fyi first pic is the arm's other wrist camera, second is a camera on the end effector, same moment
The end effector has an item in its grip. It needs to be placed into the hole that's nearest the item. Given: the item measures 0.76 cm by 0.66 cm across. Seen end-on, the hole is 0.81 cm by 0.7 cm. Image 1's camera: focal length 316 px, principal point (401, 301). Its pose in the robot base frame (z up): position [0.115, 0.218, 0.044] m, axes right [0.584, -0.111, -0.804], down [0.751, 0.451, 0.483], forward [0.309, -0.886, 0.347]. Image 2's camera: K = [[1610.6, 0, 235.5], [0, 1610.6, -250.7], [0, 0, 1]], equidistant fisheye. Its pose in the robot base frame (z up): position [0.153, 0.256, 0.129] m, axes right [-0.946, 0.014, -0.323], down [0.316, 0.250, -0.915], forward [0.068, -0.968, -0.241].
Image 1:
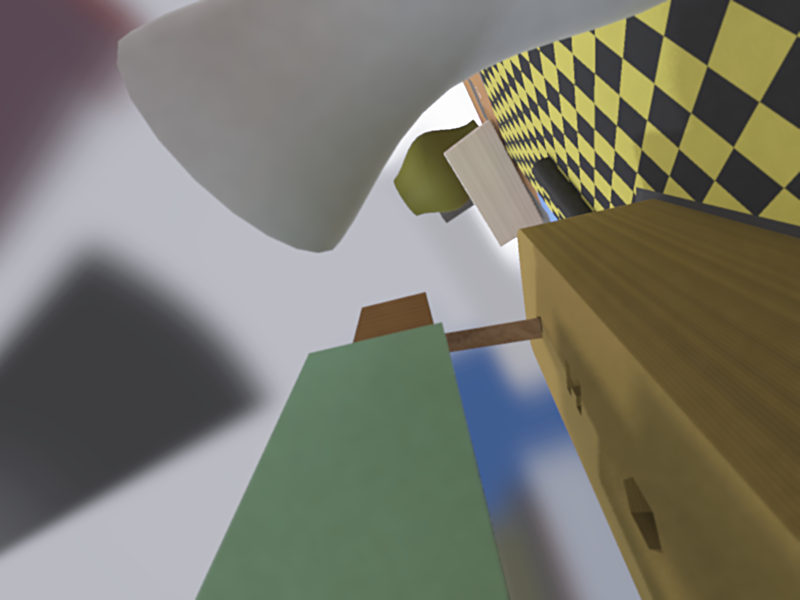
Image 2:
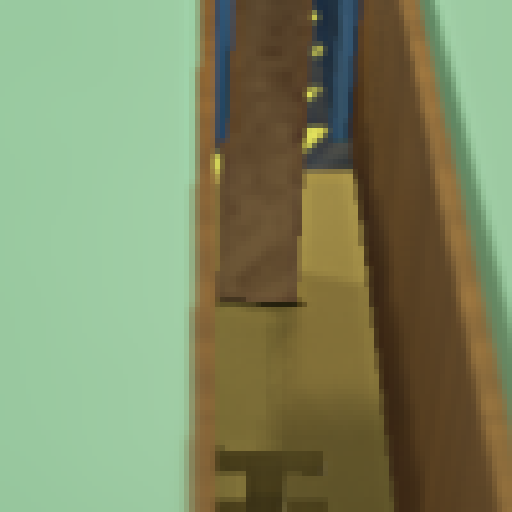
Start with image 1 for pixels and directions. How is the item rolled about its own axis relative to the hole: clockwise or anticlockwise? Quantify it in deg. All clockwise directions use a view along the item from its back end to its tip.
0.0°
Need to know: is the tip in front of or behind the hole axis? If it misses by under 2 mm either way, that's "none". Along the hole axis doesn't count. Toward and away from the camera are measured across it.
none
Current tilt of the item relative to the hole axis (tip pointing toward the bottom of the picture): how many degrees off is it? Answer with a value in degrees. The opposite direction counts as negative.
-0.1
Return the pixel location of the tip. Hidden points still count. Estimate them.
(539, 324)
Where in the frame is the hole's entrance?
(539, 324)
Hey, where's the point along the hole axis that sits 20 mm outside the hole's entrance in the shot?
(476, 334)
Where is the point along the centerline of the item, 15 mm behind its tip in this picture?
(491, 332)
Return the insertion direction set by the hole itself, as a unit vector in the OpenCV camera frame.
[0.96, -0.19, -0.22]
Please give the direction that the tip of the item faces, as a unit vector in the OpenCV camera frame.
[0.96, -0.19, -0.22]
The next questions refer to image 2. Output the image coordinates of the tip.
(255, 288)
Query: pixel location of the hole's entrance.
(256, 290)
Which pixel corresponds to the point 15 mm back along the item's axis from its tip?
(261, 150)
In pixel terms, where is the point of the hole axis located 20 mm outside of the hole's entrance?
(264, 104)
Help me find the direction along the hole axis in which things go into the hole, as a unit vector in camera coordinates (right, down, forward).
[-0.03, 0.97, 0.25]
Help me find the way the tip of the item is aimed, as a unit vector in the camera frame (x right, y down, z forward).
[-0.03, 0.97, 0.25]
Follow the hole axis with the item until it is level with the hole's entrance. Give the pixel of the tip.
(255, 289)
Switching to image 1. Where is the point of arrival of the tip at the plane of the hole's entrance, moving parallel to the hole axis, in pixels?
(539, 324)
